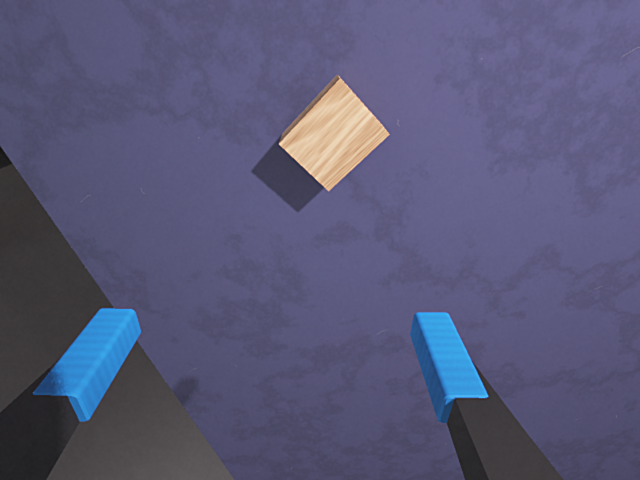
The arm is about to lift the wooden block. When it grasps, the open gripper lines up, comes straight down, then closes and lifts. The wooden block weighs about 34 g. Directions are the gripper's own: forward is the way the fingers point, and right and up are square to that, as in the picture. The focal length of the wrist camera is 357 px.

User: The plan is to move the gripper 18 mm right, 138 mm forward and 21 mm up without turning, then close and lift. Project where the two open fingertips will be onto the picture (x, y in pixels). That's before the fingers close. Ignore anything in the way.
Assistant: (258, 137) and (392, 141)

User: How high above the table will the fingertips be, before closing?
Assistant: 18 mm

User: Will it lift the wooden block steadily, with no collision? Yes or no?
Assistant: Yes
